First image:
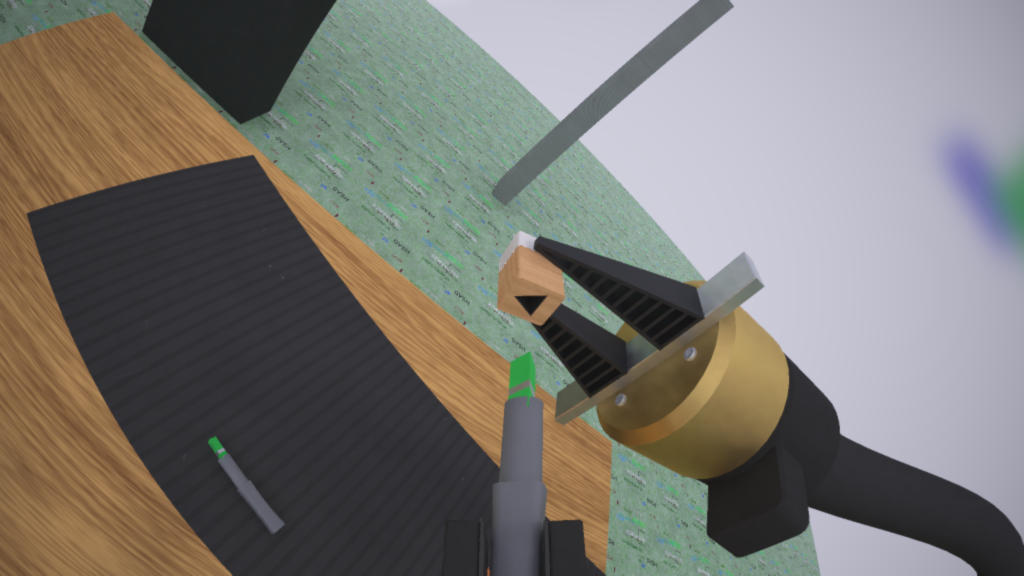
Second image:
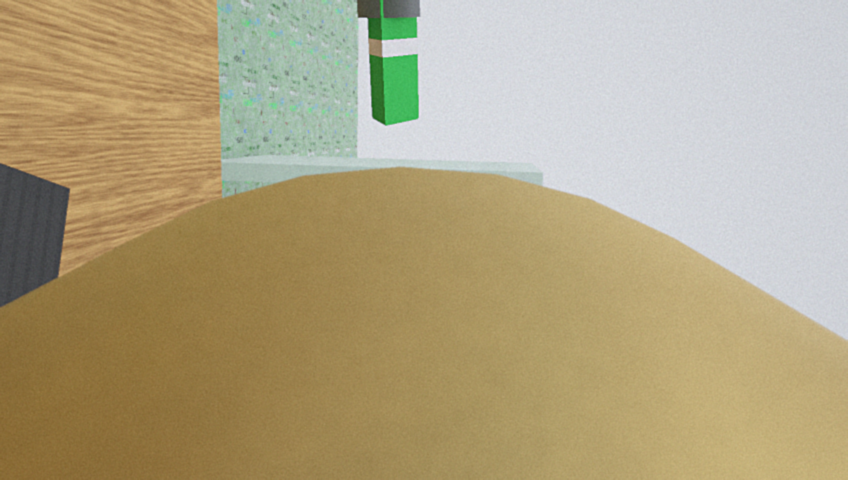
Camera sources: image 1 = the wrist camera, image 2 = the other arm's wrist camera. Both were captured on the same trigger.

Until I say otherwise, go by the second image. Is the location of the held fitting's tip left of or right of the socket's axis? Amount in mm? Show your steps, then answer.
Tip at (392, 121), socket at (414, 242)
Gap along the axis ≈ 19.7 mm
Pushed straight in, it lands at (392, 243)
Its miss has a component of 22.2 px left
Scale that way ≈ 6.21 px/mm
Offset = 22.2 / 6.21 = 3.6 mm
Answer: left, 3.6 mm

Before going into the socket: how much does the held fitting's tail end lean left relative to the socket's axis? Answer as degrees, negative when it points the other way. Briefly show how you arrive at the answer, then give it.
Tip at (392, 121)
10 mm back along its center line: (389, 52)
If it were straight, that would be at (391, 52)
The difference has a component of 2.1 px left
At about 6.93 px/mm, that's 2.1 / 6.93 = 0.3 mm
Its tail end leans asin(0.3 / 10) = 2° that way, so its tip points right
Answer: 2

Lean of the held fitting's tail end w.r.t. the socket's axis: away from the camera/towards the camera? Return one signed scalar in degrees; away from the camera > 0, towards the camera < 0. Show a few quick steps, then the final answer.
If it were straight, the held fitting would be seen about 79° from end-on
It's seen about 80° from end-on
Its tail end leans 80 - 79 = 1° away from the camera, so its tip points towards the camera
Answer: 1

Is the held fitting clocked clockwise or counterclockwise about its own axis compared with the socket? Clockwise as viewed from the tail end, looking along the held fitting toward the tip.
counterclockwise
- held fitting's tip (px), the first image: (525, 359)
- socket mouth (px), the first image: (530, 302)
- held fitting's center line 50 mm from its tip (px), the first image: (518, 535)
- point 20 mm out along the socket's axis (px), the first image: (532, 353)
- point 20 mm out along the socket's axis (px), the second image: (416, 119)
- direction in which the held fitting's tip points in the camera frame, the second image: [0.02, 0.94, 0.34]
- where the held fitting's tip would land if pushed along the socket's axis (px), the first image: (524, 310)

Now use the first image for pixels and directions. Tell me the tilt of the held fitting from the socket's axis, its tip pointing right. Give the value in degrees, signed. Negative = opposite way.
2

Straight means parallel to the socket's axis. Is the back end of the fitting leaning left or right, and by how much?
Left, 2°
